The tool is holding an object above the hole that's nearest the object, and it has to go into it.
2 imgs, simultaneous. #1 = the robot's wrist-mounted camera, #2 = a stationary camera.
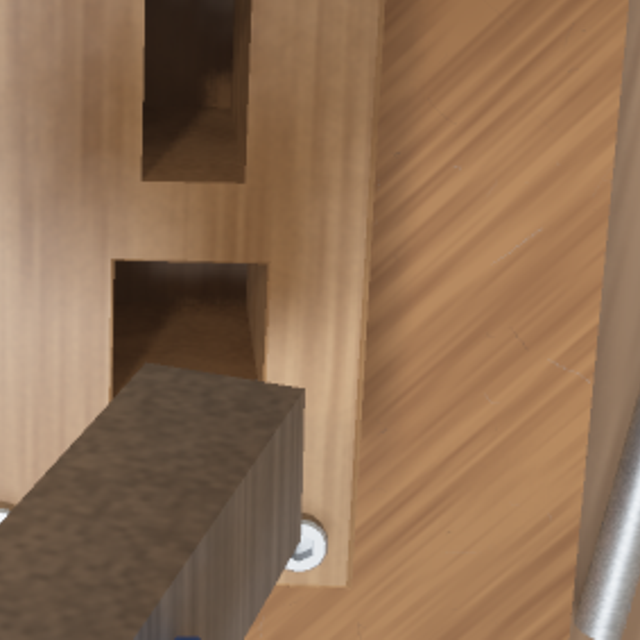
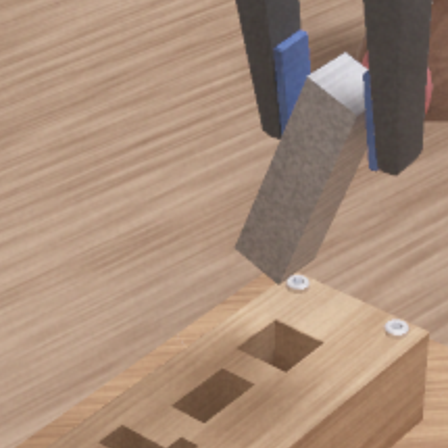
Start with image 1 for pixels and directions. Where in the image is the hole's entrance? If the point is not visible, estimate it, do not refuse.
(188, 334)
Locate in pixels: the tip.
(223, 450)
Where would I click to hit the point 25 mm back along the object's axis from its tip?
(110, 605)
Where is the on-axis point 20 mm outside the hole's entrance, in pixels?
(195, 429)
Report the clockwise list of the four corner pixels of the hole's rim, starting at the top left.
(113, 261), (268, 265), (262, 406), (111, 402)
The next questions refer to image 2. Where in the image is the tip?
(274, 253)
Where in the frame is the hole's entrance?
(280, 344)
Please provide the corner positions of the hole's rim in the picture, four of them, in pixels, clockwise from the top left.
(236, 347), (275, 318), (324, 342), (285, 371)
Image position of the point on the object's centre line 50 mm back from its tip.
(348, 89)
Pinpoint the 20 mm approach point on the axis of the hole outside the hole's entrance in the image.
(282, 271)
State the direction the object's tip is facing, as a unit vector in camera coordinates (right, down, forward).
[-0.32, 0.67, 0.67]
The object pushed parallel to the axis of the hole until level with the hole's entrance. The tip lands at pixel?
(272, 341)
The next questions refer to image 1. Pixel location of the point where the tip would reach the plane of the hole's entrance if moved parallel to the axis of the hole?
(210, 333)
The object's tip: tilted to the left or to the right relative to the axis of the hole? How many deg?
Right, 20 degrees
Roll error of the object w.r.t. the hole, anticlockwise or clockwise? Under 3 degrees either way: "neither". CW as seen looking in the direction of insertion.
neither
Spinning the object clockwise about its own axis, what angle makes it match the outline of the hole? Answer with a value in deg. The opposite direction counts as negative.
1
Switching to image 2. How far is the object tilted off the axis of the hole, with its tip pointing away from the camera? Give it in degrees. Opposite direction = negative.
12
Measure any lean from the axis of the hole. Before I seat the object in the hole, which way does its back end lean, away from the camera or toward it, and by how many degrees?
Toward the camera, by 12 degrees.
